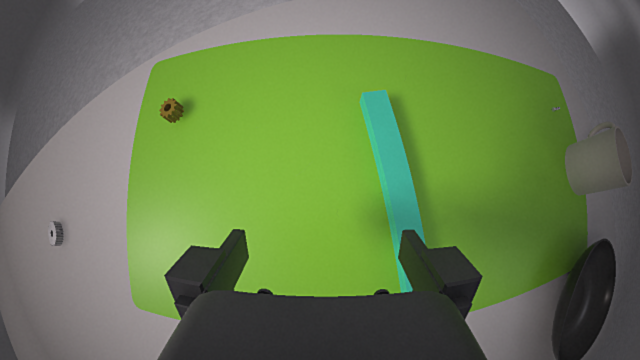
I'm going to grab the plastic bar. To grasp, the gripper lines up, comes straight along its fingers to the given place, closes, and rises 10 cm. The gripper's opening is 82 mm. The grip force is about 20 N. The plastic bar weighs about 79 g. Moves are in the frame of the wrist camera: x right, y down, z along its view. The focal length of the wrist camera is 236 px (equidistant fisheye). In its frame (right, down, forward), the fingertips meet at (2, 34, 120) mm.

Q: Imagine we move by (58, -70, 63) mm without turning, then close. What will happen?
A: The fingers miss it, and close on air.

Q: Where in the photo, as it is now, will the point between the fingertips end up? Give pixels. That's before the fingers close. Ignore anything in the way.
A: (394, 136)

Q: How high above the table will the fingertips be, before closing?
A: 32 mm

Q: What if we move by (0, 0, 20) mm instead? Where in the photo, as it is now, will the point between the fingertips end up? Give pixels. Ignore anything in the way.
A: (323, 236)

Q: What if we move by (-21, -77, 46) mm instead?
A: (294, 121)
